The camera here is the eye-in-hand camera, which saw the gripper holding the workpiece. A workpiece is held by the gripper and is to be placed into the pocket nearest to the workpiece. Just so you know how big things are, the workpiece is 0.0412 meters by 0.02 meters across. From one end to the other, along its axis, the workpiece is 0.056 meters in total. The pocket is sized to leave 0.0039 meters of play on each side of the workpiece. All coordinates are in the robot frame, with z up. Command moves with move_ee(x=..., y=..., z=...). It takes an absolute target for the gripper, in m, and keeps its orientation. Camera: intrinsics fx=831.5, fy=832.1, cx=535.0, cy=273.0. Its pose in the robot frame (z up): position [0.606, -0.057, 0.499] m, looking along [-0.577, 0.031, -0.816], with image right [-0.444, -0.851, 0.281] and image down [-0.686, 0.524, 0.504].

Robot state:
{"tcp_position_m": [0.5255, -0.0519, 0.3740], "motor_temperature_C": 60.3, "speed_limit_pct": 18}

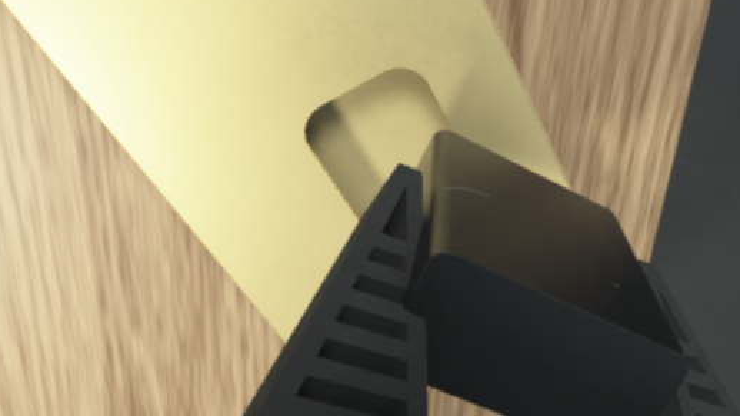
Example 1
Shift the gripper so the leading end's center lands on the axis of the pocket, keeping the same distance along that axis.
move_ee(x=0.5320, y=-0.0365, z=0.3740)
